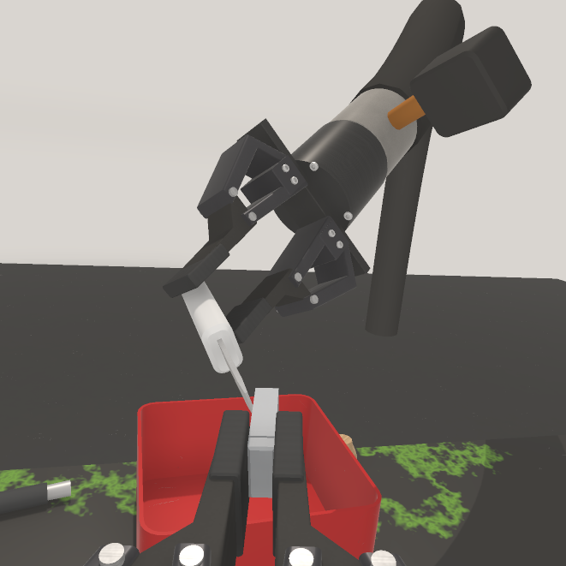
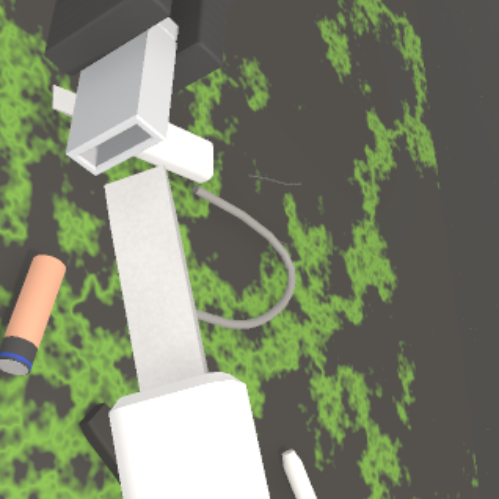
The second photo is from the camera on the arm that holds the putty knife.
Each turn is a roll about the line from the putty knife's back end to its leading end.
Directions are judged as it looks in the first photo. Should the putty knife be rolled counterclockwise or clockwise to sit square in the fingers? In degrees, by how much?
counterclockwise, 17 degrees
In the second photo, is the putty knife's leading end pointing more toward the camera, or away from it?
away
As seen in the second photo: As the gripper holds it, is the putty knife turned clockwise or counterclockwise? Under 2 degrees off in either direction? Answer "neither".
counterclockwise
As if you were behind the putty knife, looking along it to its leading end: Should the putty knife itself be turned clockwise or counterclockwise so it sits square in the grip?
clockwise
